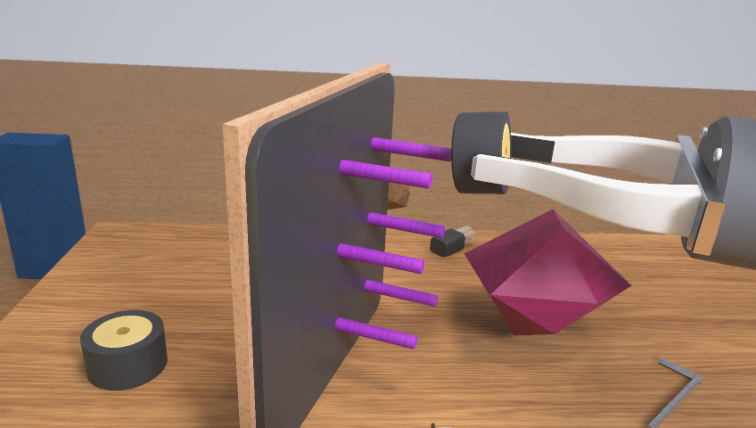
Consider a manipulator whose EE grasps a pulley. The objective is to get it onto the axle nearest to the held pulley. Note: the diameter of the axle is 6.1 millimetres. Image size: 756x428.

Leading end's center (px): [459, 153]
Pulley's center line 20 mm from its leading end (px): [504, 153]
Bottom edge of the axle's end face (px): [450, 161]
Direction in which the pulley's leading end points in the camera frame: [-0.94, -0.03, 0.34]
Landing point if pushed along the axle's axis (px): [451, 152]

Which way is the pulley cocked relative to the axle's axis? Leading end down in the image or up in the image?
Down

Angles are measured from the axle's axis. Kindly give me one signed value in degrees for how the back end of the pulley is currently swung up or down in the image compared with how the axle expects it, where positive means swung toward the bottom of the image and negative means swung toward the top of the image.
-8°

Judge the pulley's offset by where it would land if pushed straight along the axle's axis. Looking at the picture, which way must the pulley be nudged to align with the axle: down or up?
Down

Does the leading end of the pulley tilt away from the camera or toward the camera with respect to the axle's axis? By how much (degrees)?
Away, 3°

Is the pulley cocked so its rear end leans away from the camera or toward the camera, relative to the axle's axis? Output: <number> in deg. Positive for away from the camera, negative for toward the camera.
-3

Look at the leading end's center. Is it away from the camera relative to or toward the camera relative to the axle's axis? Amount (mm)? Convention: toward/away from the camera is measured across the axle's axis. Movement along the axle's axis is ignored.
Can't tell exactly from this view: somewhere between 8.0 mm toward and 3.0 mm away. A closer look or another angle would help.
